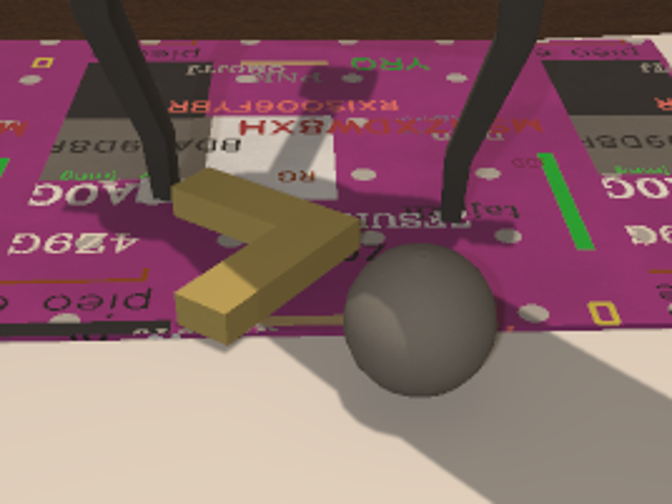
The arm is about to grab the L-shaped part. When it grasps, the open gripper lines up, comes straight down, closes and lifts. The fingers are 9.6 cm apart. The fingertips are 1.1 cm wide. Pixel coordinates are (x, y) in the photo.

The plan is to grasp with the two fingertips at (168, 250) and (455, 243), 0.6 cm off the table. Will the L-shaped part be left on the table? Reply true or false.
false
